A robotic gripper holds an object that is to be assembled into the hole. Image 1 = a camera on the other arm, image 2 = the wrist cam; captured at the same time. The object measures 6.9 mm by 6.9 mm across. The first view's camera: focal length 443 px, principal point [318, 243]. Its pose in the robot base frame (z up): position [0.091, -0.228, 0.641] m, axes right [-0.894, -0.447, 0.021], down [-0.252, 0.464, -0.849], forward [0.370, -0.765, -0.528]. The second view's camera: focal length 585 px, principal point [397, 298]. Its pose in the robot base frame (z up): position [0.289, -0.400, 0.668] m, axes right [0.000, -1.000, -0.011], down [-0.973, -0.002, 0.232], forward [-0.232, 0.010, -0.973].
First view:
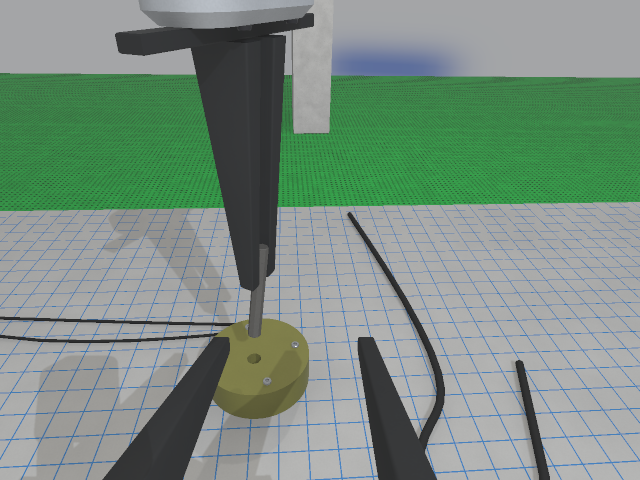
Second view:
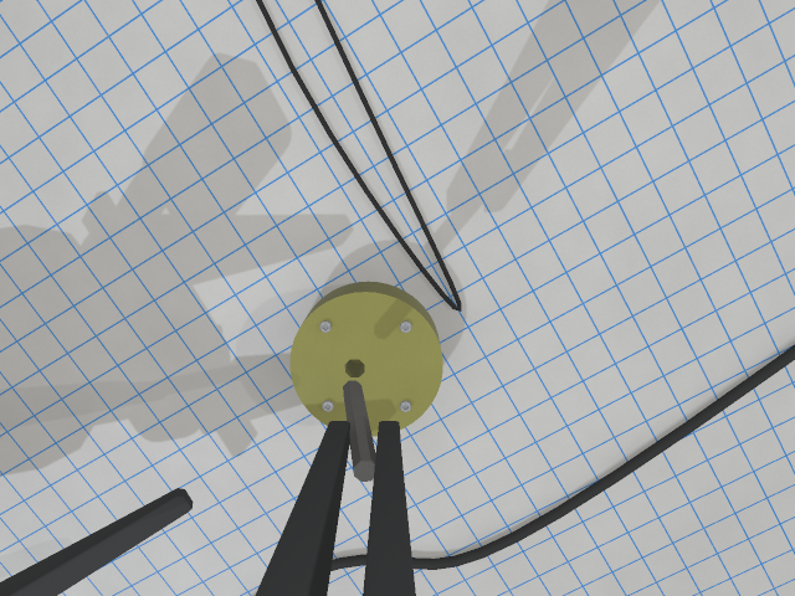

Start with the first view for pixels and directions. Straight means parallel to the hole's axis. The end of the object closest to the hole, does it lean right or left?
It leans left.
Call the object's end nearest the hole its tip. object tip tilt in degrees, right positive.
-7
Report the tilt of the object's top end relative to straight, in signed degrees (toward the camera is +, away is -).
-6°
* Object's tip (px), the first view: [254, 334]
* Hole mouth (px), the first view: [254, 358]
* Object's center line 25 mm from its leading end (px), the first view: [257, 297]
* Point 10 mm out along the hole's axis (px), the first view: [253, 346]
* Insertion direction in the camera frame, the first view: [-0.02, 0.85, 0.53]
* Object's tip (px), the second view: [352, 388]
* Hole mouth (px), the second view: [354, 368]
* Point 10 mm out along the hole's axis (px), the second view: [352, 377]
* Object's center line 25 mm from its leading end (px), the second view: [357, 420]
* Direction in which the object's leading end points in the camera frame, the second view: [-0.14, -0.27, 0.95]
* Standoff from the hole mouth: 19 mm
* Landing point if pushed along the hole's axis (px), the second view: [356, 370]
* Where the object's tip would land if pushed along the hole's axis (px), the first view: [256, 358]
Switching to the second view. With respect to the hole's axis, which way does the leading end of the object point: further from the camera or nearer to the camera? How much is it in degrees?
Nearer, 1°
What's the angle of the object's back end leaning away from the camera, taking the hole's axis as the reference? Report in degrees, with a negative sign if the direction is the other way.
+1
